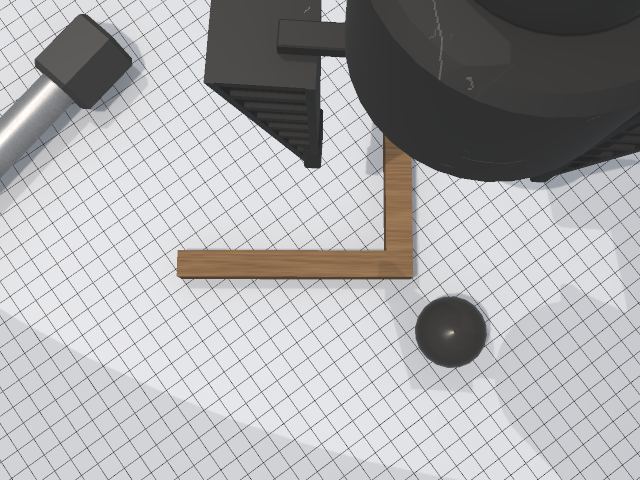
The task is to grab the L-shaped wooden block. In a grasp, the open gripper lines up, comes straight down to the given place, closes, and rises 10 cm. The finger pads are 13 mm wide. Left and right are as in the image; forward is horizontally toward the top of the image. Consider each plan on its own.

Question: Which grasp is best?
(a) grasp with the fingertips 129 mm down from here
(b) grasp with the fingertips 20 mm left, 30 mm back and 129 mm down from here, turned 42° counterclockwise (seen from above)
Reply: (a)
